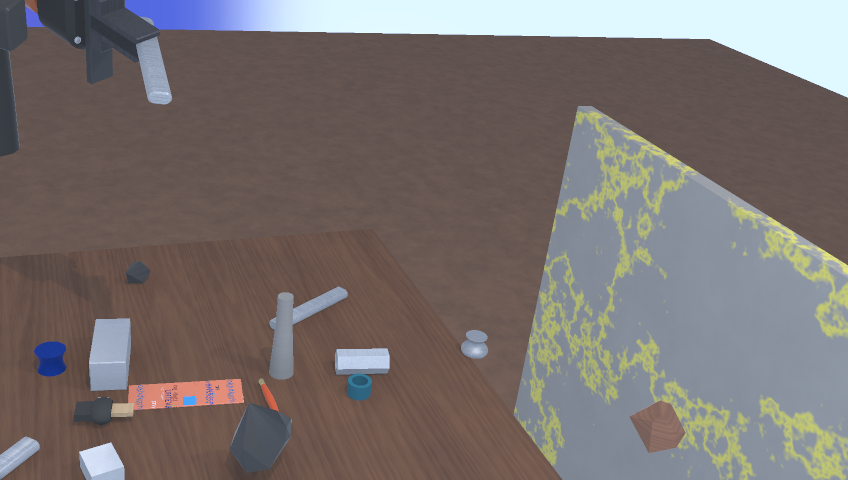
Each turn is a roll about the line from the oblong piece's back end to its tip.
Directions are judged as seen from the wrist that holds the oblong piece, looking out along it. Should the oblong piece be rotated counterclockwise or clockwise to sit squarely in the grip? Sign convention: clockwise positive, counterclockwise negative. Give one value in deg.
+8
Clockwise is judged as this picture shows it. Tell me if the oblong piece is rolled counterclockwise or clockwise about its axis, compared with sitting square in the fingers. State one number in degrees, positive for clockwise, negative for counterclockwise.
+8
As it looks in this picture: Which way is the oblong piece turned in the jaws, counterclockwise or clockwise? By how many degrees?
Clockwise, 8°
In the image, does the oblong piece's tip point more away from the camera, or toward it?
Toward
